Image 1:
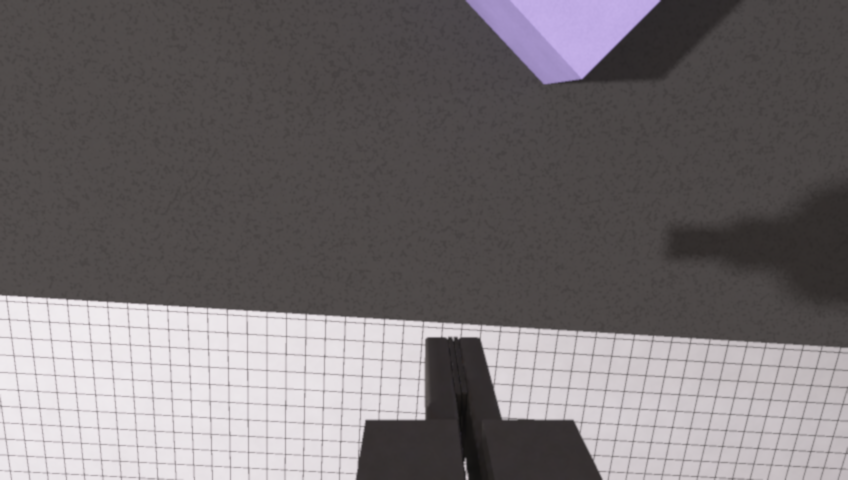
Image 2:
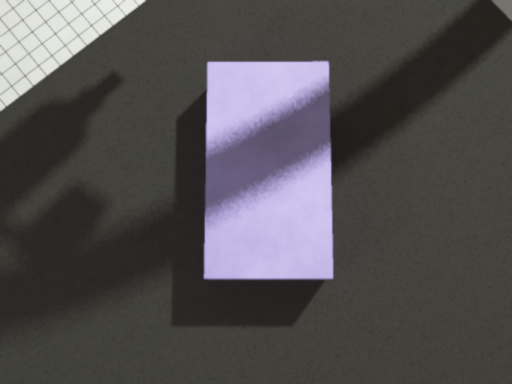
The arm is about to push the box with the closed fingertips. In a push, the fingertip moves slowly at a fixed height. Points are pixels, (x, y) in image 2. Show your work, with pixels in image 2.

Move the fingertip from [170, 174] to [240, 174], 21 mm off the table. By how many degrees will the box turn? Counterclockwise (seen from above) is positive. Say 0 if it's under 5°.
Center of mass: [267, 172]
The line of the push goes through the center of mass.
That leaves almost no lever to turn it.
Answer: 0
